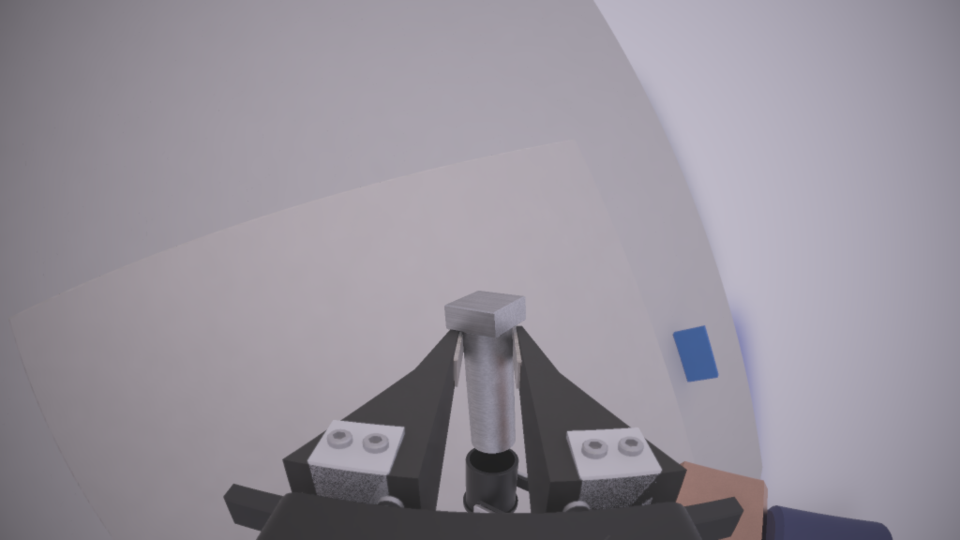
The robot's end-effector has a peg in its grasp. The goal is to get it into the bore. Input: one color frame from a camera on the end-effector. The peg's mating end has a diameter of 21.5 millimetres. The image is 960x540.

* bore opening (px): (492, 458)
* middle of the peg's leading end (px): (493, 439)
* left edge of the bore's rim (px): (469, 457)
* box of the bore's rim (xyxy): [469, 445, 514, 472]
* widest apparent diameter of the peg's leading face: 44 px
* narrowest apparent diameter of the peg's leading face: 25 px
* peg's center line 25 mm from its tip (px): (490, 396)
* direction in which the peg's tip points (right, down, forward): [0.06, 0.98, 0.20]
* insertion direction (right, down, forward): [-0.02, 0.98, 0.19]

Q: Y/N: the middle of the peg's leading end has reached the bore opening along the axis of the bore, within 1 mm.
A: no
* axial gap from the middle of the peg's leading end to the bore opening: 12.1 mm
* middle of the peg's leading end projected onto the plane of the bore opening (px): (492, 458)

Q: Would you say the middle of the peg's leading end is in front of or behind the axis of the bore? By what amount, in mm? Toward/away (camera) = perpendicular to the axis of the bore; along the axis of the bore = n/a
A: in front, 0.1 mm

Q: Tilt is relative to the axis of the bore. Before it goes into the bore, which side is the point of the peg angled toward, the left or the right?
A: It's angled toward the right.
